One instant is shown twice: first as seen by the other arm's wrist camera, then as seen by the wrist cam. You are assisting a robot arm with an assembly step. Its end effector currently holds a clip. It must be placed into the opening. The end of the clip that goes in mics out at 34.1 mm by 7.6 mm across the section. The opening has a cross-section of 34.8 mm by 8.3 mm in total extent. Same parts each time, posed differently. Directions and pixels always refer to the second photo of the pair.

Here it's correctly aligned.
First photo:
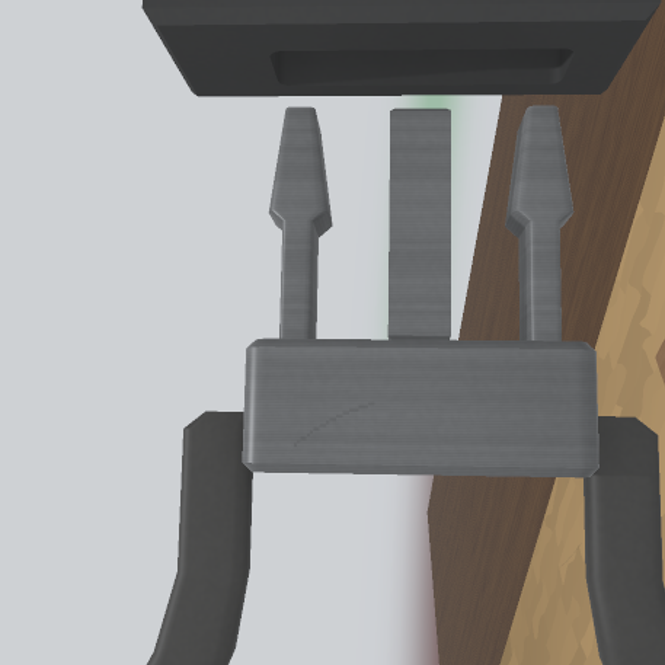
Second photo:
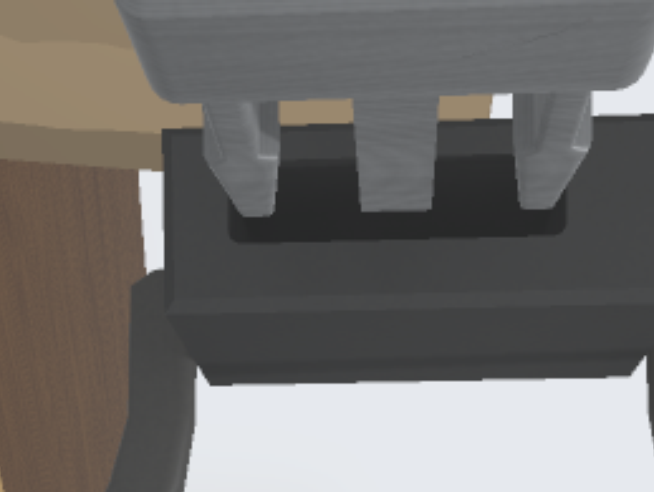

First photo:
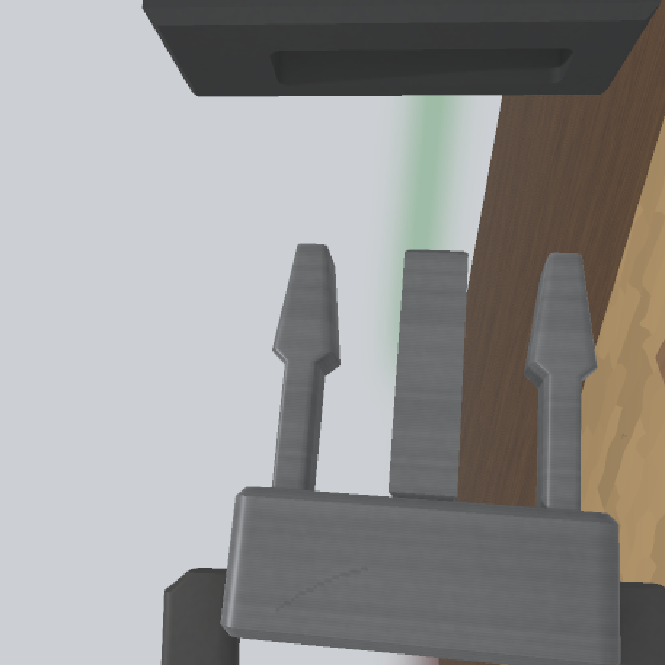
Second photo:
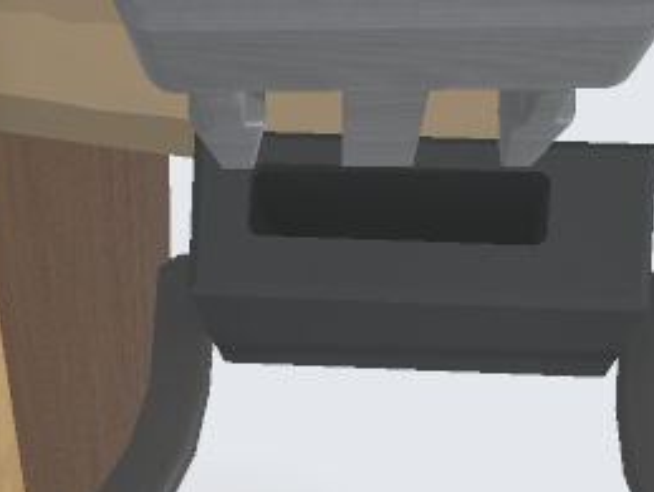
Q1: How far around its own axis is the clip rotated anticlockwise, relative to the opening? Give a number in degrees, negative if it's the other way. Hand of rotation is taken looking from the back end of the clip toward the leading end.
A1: 3
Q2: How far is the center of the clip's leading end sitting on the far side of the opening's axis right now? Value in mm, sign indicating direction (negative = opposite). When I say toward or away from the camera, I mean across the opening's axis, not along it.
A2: -1.3
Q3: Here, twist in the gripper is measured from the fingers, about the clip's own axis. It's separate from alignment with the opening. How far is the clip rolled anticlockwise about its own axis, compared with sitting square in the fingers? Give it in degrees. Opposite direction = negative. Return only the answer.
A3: 0
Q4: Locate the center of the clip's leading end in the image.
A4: (377, 125)
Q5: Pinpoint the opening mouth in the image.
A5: (398, 203)

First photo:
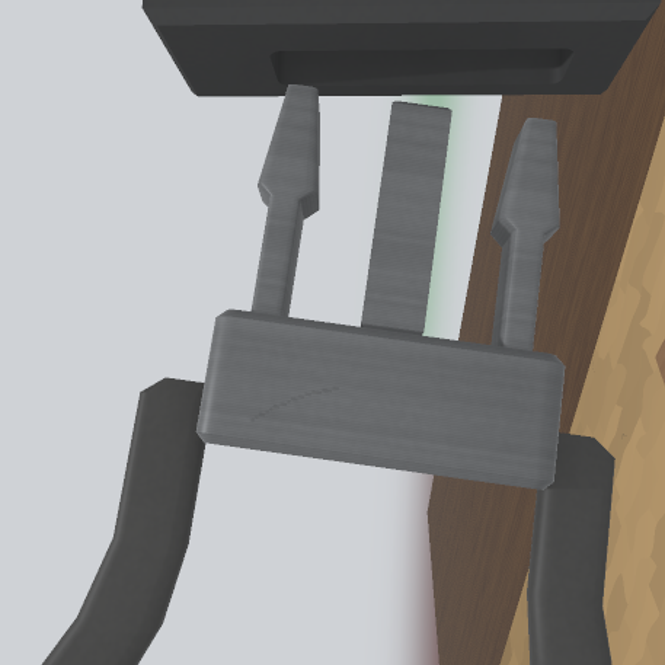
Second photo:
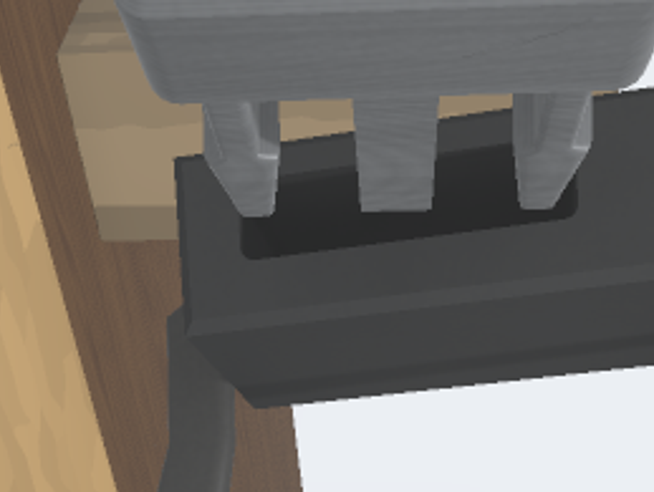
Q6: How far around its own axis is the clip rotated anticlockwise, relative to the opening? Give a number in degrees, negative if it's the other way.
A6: -3
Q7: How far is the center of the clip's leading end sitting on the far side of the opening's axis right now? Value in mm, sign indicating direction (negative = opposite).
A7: 0.1
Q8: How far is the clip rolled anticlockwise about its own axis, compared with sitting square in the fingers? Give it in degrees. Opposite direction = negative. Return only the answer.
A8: 0
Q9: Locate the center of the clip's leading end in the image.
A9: (396, 172)
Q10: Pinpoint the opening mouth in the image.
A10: (403, 199)

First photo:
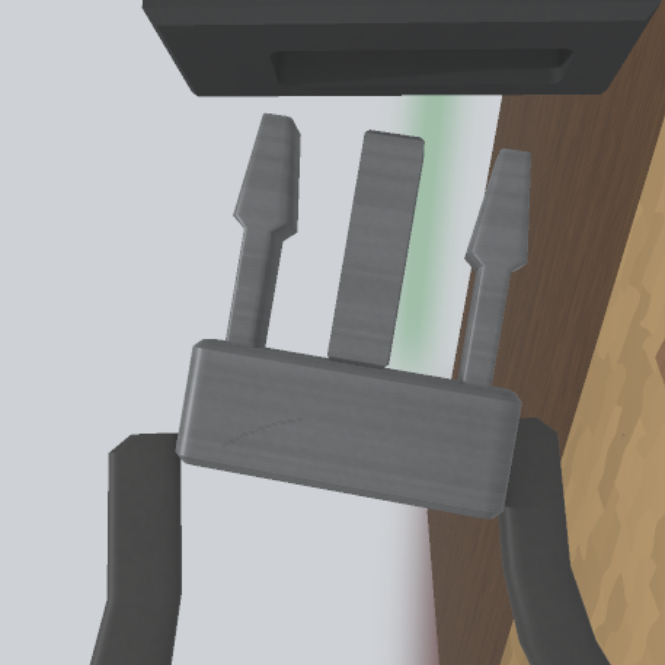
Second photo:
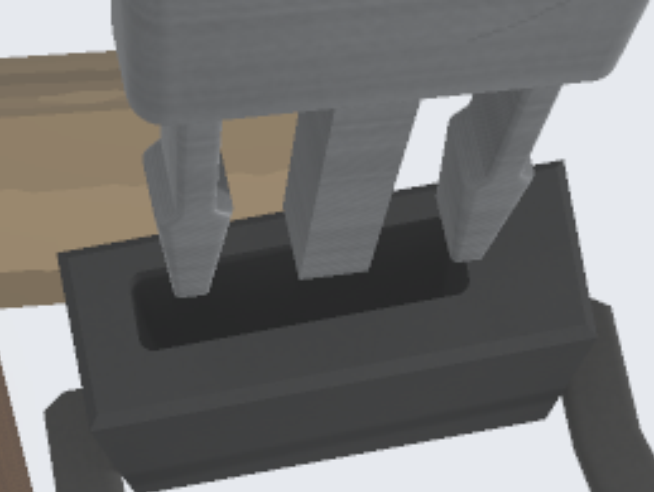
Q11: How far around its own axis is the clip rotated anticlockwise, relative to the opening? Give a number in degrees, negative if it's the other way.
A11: 1
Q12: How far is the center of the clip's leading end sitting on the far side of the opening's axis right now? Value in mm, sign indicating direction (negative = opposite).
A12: 0.5
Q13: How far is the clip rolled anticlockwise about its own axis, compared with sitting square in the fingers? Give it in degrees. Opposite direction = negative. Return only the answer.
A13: 12
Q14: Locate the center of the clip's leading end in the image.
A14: (324, 241)
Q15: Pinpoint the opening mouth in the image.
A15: (299, 283)

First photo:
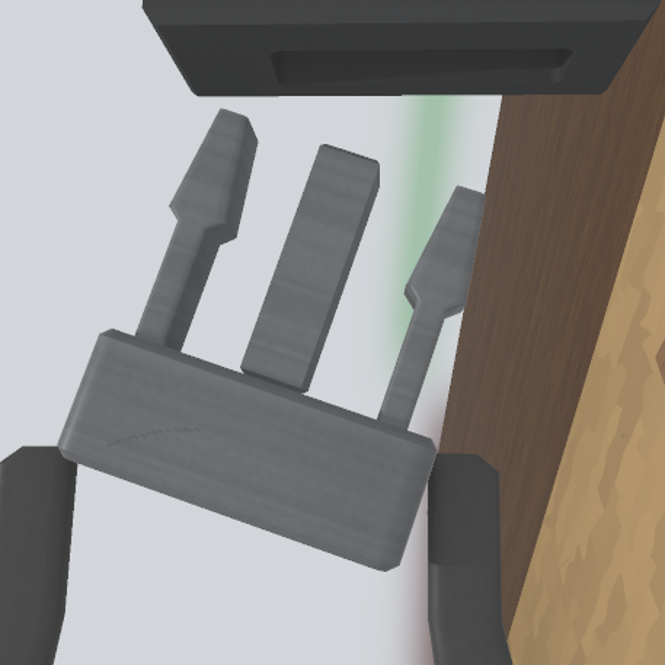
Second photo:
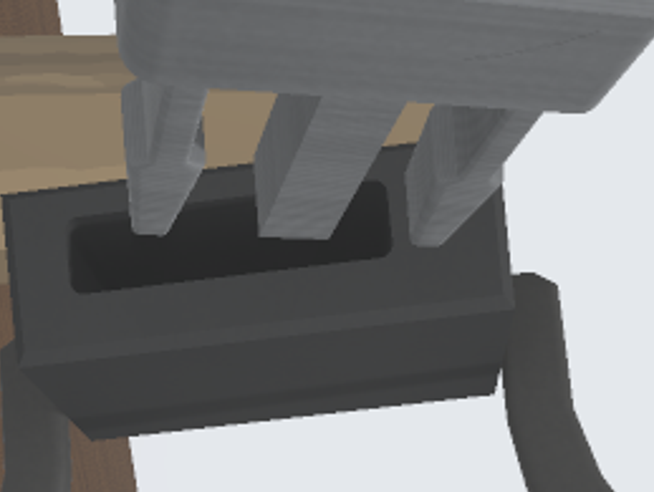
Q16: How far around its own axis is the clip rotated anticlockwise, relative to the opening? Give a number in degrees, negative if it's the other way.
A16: -1
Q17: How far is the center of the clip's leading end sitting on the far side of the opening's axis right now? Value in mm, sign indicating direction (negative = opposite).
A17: -4.0
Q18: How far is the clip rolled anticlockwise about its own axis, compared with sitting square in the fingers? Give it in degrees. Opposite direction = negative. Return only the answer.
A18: 4
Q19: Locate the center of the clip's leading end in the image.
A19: (289, 201)
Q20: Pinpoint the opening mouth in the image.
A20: (227, 237)
